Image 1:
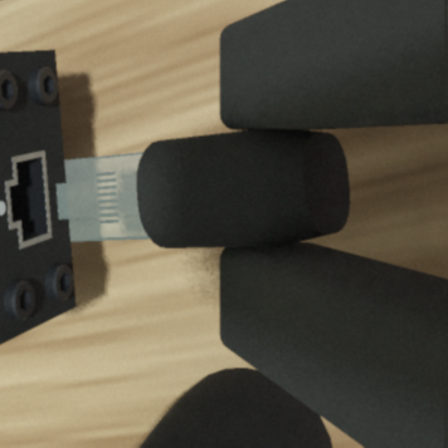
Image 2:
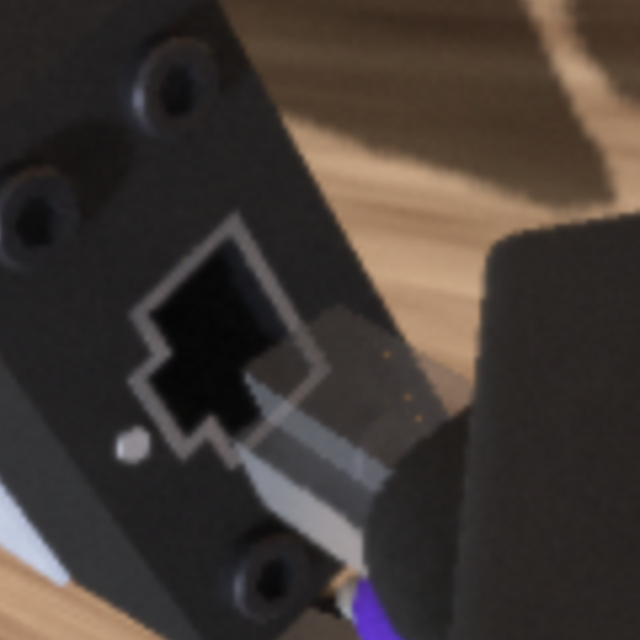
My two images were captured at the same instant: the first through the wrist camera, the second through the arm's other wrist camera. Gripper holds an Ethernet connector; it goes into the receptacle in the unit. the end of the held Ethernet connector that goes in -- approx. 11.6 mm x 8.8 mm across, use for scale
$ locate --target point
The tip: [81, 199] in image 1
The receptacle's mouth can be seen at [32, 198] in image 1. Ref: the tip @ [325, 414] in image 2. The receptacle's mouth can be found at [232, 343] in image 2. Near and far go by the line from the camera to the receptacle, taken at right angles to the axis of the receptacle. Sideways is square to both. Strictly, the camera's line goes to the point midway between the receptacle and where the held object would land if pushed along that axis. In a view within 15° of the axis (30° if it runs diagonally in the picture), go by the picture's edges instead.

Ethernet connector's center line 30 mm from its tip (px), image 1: [267, 187]
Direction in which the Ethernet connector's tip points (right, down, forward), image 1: [-0.76, 0.09, 0.65]
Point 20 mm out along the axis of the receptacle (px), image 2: [480, 459]
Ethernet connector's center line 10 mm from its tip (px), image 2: [431, 482]
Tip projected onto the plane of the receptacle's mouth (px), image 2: [214, 359]
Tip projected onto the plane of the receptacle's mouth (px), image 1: [26, 199]

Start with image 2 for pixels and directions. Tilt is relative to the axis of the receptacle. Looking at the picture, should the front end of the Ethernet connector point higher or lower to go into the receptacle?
lower

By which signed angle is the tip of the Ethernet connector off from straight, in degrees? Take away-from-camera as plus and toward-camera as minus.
+7°

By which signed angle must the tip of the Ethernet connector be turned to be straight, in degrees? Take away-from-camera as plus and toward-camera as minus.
-7°

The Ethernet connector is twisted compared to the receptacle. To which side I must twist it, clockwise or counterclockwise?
Counterclockwise

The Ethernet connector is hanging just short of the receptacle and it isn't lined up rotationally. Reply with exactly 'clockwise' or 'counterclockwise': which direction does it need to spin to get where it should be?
counterclockwise

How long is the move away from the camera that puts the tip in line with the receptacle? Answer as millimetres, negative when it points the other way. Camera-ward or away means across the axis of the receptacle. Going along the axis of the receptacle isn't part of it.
1
